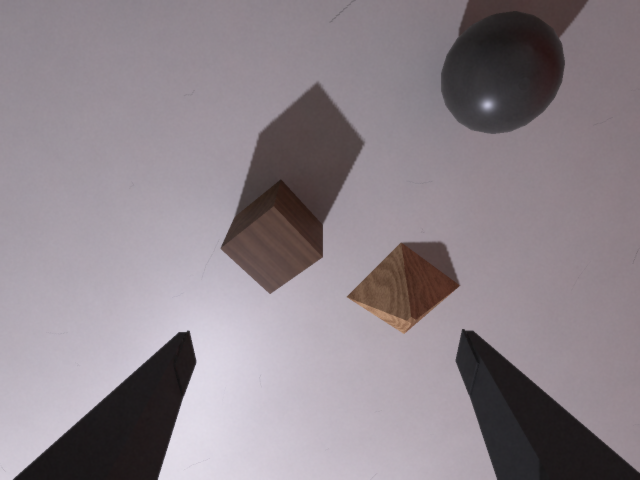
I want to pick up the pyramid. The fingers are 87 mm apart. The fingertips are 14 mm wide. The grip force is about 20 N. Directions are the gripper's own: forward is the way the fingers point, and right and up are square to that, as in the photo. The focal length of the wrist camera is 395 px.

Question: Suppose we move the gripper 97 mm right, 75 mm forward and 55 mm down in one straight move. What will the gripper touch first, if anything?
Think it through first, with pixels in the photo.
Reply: Path of the gripper's tip: [325, 345] to [499, 322]
Height above the table: 78 mm to 4 mm
After 109 mm, a finger hits the pyramid at [394, 315].
Answer: The pyramid
